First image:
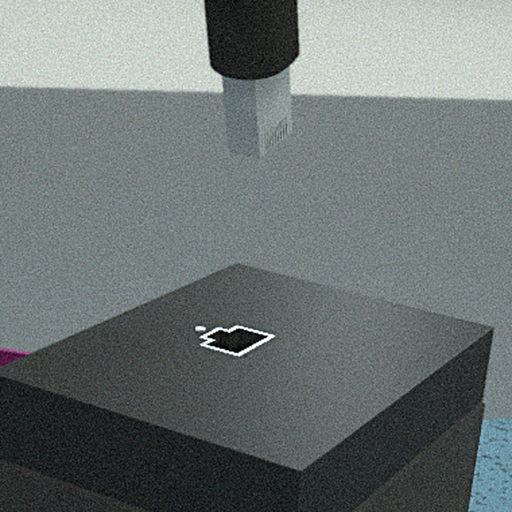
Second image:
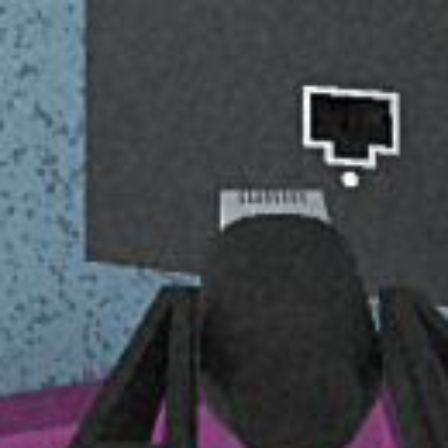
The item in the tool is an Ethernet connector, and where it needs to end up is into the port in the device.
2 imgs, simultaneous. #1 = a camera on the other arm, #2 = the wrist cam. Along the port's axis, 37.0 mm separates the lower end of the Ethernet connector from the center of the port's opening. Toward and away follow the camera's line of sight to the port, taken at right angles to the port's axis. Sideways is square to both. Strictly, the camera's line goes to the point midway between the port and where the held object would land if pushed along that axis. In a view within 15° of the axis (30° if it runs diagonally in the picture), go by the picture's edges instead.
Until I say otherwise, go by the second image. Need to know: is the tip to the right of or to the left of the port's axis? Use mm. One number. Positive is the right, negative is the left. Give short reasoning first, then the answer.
Tip at (270, 218), port at (350, 119)
Gap along the axis ≈ 37.0 mm
Pushed straight in, it lands at (325, 117)
Its miss has a component of 23.2 px to the left
Scale that way ≈ 7.09 px/mm
Offset = 23.2 / 7.09 = 3.3 mm
Final answer: -3.3
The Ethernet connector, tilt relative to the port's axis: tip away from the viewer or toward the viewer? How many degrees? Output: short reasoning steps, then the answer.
Tip at (270, 218)
30 mm back along its center line: (289, 355)
If it were straight, that would be at (199, 351)
The difference has a component of 39.1 px toward the viewer
At about 10.41 px/mm, that's 39.1 / 10.41 = 3.8 mm
Its rear end leans asin(3.8 / 30) = 7° that way, so its tip points away from the viewer
Final answer: away, 7 degrees
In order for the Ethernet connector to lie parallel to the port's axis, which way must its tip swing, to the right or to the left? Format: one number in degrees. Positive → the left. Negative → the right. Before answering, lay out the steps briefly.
Tip at (270, 218)
30 mm back along its center line: (289, 355)
If it were straight, that would be at (199, 351)
The difference has a component of 82.8 px to the right
At about 11.53 px/mm, that's 82.8 / 11.53 = 7.2 mm
Its rear end leans asin(7.2 / 30) = 14° that way, so its tip points to the left
Final answer: -14
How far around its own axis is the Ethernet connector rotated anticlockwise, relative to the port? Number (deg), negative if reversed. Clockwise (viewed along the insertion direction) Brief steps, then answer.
Across its tip, its midline runs from (220, 218) to (320, 219)
Matched to the port, that would run from (220, 219) to (320, 218)
So it's rolled about 1° clockwise
Final answer: -1
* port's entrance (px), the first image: (238, 340)
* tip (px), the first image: (260, 142)
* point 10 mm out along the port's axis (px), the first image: (241, 290)
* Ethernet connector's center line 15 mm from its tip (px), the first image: (255, 61)
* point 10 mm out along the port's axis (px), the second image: (339, 142)
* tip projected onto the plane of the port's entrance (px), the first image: (247, 335)
